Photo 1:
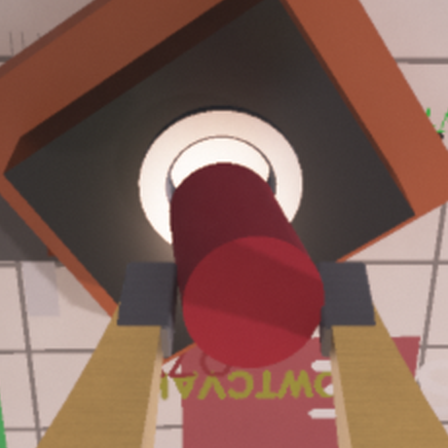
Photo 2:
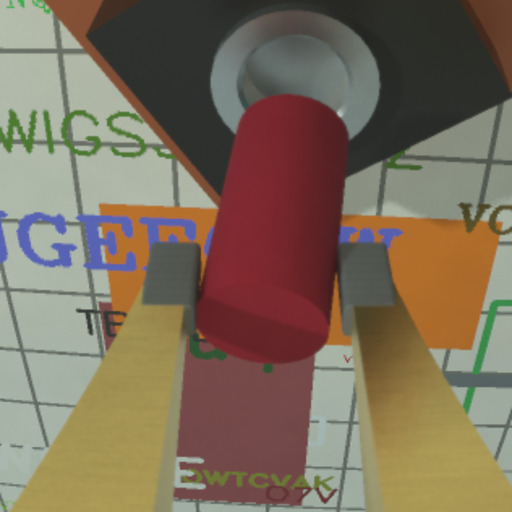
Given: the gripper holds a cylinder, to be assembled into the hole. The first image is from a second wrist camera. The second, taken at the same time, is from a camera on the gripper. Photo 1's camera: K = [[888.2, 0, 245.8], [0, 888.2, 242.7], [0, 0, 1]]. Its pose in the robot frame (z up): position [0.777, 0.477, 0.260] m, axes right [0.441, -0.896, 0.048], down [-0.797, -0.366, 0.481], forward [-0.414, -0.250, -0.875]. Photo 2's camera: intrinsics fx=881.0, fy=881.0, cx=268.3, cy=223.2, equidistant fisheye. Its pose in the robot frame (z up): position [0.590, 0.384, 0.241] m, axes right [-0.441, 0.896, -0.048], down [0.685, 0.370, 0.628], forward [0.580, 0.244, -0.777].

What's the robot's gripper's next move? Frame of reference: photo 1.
Tilt the cylinder's rear end 5 degrees to the left and 9 degrees away from the viewer, pivoting on its tip. Shift the cylinder 2.2 mm away from the viewer. Then guide it straight in.
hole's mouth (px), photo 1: x=221, y=187
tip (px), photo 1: x=222, y=214
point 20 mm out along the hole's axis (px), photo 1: x=223, y=223
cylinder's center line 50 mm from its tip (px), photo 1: x=251, y=296
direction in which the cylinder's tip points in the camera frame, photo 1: [-0.13, -0.33, 0.93]
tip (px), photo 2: x=293, y=137
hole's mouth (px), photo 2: x=295, y=86
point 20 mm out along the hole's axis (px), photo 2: x=293, y=130
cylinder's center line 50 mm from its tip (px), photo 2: x=263, y=311
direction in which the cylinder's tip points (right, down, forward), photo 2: [0.13, -0.74, 0.66]
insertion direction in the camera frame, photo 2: [0.05, -0.63, 0.78]
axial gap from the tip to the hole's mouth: 19.8 mm
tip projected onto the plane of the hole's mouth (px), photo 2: x=295, y=94
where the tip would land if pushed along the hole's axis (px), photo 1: x=220, y=180
